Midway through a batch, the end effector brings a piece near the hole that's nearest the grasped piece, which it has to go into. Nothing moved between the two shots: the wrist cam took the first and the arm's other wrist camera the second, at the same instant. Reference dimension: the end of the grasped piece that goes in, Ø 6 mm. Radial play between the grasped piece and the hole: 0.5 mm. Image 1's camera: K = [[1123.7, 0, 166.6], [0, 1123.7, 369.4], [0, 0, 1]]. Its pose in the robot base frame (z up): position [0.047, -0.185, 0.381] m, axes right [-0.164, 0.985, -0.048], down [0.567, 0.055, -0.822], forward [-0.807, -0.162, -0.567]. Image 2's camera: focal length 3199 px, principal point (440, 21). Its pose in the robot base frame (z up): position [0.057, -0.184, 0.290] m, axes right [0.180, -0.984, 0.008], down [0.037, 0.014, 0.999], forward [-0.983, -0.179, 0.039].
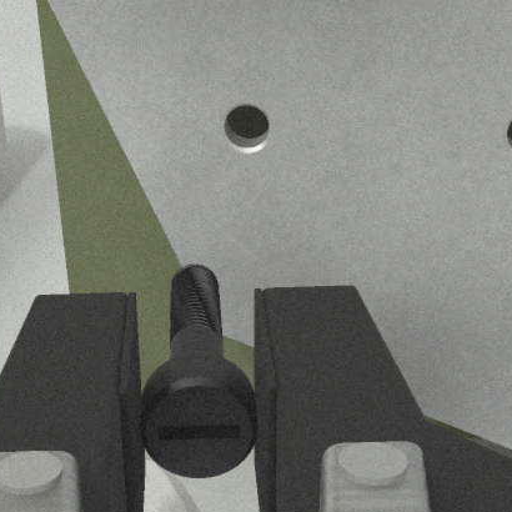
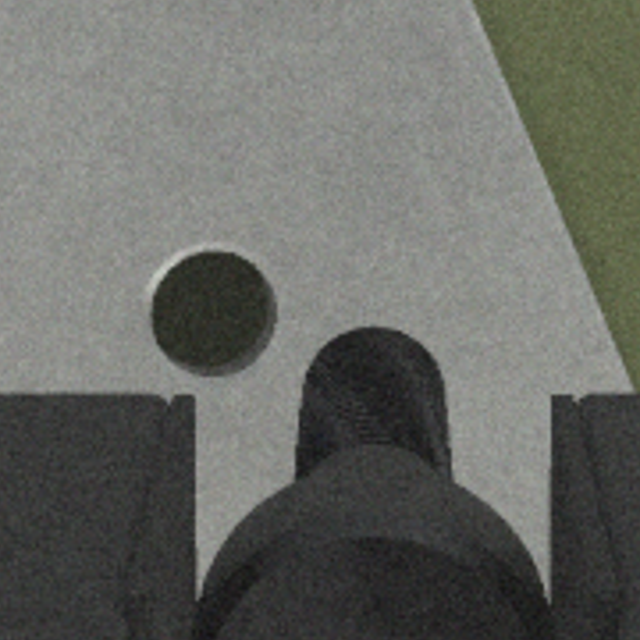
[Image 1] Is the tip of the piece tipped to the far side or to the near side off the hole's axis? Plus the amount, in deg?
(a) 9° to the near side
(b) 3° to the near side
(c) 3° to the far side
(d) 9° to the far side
d
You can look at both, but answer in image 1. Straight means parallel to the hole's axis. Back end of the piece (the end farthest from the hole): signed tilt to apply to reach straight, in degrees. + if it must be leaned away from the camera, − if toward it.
9°
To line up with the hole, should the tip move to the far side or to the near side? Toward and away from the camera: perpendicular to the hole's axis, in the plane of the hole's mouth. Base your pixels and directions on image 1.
Near side
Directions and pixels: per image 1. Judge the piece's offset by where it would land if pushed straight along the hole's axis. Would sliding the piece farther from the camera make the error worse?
Yes
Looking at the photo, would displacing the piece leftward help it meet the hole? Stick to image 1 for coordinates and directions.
No
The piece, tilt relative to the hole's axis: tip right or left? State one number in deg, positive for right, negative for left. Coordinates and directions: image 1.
-7
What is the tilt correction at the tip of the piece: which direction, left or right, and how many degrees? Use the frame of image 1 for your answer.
Right, 7°
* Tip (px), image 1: (194, 285)
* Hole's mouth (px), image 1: (246, 128)
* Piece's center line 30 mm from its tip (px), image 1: (198, 407)
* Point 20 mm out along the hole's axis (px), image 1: (230, 185)
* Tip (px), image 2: (373, 393)
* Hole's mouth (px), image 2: (215, 315)
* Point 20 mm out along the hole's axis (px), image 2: (260, 368)
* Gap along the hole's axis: 43.7 mm
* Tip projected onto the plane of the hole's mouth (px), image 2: (245, 272)
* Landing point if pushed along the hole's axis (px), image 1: (235, 142)
